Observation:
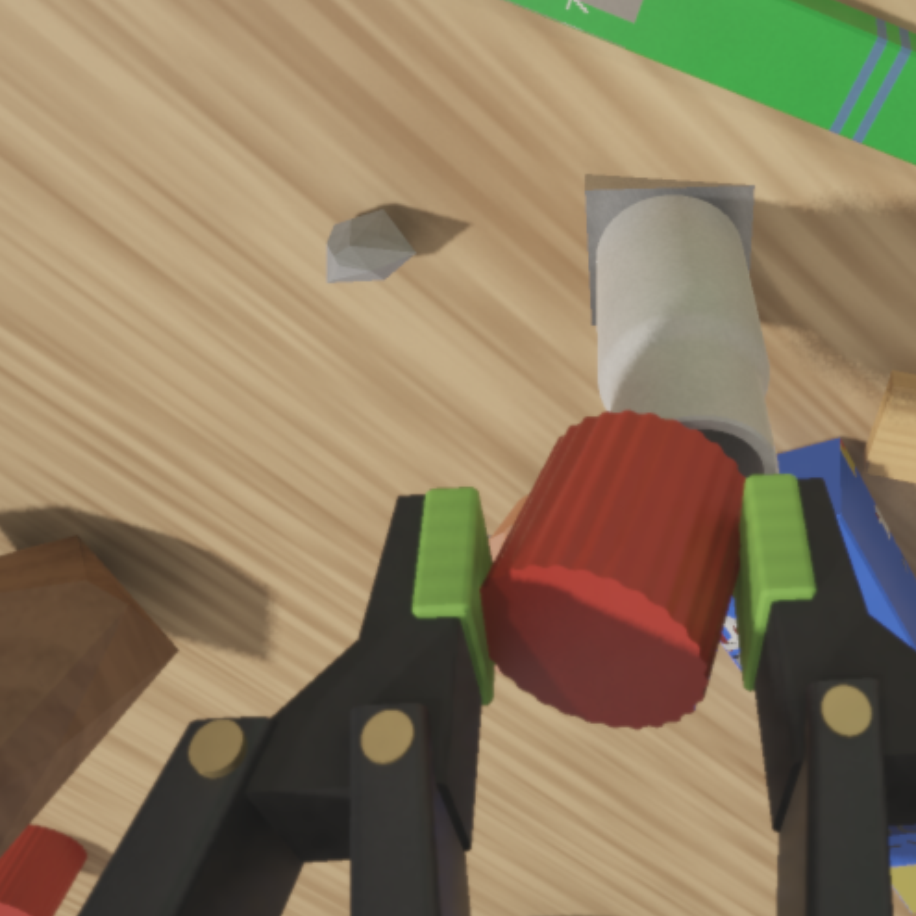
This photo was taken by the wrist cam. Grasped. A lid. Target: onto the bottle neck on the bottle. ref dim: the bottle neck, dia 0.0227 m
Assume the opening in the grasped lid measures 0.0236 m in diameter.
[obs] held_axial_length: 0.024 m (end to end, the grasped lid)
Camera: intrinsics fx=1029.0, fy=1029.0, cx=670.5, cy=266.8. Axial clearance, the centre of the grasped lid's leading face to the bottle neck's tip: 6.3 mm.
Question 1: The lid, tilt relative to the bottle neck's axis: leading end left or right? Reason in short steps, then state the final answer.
Leading end at (649, 491)
20 mm back along its center line: (599, 619)
If it were straight, that would be at (658, 624)
The difference has a component of 58.6 px left
At about 8.94 px/mm, that's 58.6 / 8.94 = 6.6 mm
Its tail end leans asin(6.6 / 20) = 19° that way, so its leading end points right
Final answer: Right
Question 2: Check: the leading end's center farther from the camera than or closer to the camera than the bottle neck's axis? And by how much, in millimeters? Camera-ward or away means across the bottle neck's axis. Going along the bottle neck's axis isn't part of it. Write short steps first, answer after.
Leading end at (649, 491), bottle neck at (696, 479)
Gap along the axis ≈ 6.3 mm
Pushed straight on, it lands at (647, 456)
Its miss has a component of 27.8 px closer to the camera
Scale that way ≈ 5.32 px/mm
Offset = 27.8 / 5.32 = 5.2 mm
Final answer: Closer, 5.2 mm
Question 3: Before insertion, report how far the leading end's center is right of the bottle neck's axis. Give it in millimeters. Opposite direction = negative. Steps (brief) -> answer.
Leading end at (649, 491), bottle neck at (696, 479)
Gap along the axis ≈ 6.3 mm
Pushed straight on, it lands at (647, 456)
Its miss has a component of 46.5 px left
Scale that way ≈ 7.45 px/mm
Offset = 46.5 / 7.45 = 6.2 mm
Final answer: -6.2
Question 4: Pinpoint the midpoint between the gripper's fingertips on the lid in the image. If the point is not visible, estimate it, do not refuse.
(614, 537)
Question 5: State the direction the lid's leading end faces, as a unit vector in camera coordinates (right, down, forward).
[0.26, -0.54, 0.80]
